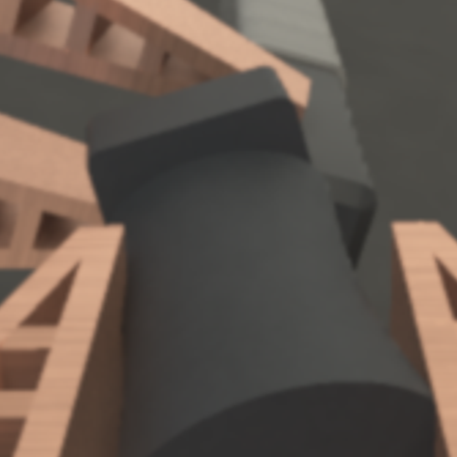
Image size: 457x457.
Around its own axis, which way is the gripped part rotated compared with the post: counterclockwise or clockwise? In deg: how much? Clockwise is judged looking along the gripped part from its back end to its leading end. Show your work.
Across its leading end, its midline runs from (111, 207) to (298, 150)
Matched to the post, that would run from (111, 156) to (297, 200)
So it's rolled about 32° counterclockwise
Answer: counterclockwise, 32°
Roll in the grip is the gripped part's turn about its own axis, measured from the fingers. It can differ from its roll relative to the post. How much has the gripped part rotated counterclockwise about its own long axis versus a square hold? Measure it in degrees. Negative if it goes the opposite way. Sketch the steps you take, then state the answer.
Across its leading end, its midline runs from (111, 207) to (298, 150)
Square in the fingers, that would run from (107, 184) to (302, 172)
So it's rolled about 14° counterclockwise
Answer: 14
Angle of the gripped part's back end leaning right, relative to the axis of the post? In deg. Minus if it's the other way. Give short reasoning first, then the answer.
Leading end at (205, 178)
30 mm back along its center line: (240, 312)
If it were straight, that would be at (199, 325)
The difference has a component of 41.1 px right
At about 13.22 px/mm, that's 41.1 / 13.22 = 3.1 mm
Its back end leans asin(3.1 / 30) = 6° that way, so its leading end points left
Answer: 6
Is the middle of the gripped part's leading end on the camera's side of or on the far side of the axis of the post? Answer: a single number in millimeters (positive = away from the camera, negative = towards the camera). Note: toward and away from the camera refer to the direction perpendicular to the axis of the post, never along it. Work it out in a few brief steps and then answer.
Leading end at (205, 178), post at (300, 239)
Gap along the axis ≈ 1.7 mm
Pushed straight on, it lands at (206, 172)
Its miss has a component of 72.7 px towards the camera
Scale that way ≈ 9.22 px/mm
Offset = 72.7 / 9.22 = 7.9 mm
Answer: -7.9
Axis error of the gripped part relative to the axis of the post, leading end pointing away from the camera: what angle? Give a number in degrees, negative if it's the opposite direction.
1
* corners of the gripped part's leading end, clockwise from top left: (82, 117), (273, 60), (323, 237), (139, 293)
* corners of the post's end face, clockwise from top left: (268, 184), (361, 209), (332, 294), (241, 270)
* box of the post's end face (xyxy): [241, 184, 361, 294]
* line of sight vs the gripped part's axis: 20°
